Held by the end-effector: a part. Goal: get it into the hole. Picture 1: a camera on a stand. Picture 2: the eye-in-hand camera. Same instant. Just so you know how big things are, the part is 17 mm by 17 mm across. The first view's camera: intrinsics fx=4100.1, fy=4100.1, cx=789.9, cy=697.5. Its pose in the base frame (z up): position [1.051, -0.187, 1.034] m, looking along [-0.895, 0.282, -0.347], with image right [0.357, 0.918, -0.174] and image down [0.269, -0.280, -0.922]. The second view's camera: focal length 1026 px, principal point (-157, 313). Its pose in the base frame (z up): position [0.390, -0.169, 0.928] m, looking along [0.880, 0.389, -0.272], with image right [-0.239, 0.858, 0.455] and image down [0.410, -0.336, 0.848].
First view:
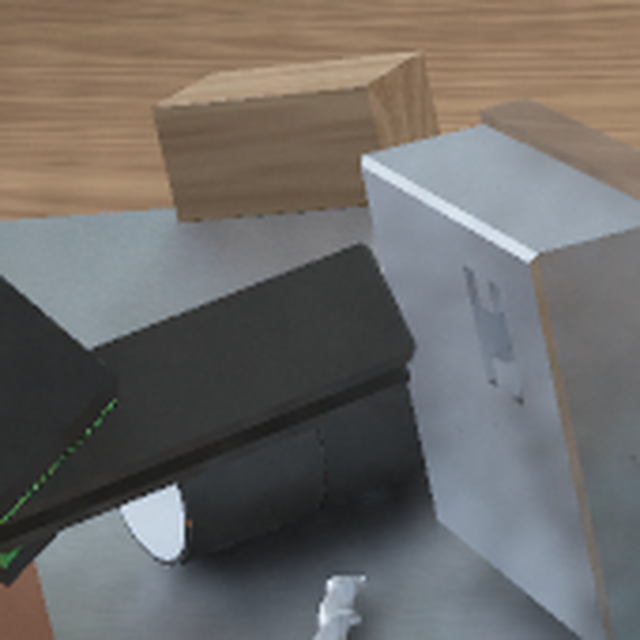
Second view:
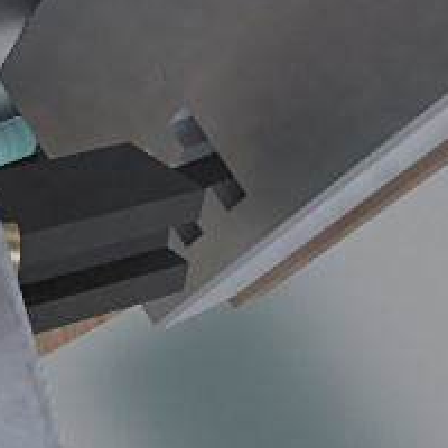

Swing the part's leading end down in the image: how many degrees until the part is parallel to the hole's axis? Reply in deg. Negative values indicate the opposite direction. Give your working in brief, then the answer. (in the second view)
Leading end at (160, 214)
20 mm back along its center line: (49, 242)
If it were straight, that would be at (57, 256)
The difference has a component of 15.2 px up in the image
At about 6.98 px/mm, that's 15.2 / 6.98 = 2.2 mm
Its back end leans asin(2.2 / 20) = 6° that way, so its leading end points down in the image
Answer: -6

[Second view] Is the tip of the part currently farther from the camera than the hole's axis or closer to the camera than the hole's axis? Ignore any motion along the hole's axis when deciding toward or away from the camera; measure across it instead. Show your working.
The second view: leading end at (160, 214), hole at (185, 179)
The first view: leading end at (390, 315), hole at (493, 334)
Let g be the gap along the axis, d the offset away from the second view's camera, and s the offset downward in the second view
s ≈ 3.7 mm
In the second view it looks 5.1 mm out along the axis: 0.74 g + 0.68 d - 0.01 s = 5.1
In the first view it looks 13.0 mm out along the axis: 0.97 g - 0.2 d - 0.12 s = 13.0
Solving: g = 12.6 mm, d = -6.1 mm
Answer: closer

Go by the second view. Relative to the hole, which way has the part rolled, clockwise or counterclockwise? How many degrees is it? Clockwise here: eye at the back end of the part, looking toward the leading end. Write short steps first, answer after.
Across its leading end, its midline runs from (152, 257) to (169, 168)
Matched to the hole, that would run from (136, 238) to (187, 188)
So it's rolled about 33° counterclockwise
Answer: counterclockwise, 33 degrees

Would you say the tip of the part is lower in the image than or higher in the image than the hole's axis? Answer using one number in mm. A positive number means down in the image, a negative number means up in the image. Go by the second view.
+3.7

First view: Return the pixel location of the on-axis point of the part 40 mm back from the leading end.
(122, 421)

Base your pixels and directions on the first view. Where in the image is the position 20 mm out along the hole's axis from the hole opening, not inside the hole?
(356, 371)

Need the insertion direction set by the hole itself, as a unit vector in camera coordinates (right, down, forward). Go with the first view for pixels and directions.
[0.92, -0.28, 0.28]

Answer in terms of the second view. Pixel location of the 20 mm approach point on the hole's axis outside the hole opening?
(90, 216)

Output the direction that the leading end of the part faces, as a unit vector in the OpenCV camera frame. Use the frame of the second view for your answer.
[0.91, -0.24, 0.35]

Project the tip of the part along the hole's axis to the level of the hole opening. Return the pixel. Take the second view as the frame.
(220, 190)

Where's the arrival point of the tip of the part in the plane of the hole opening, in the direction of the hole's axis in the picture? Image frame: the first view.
(475, 292)
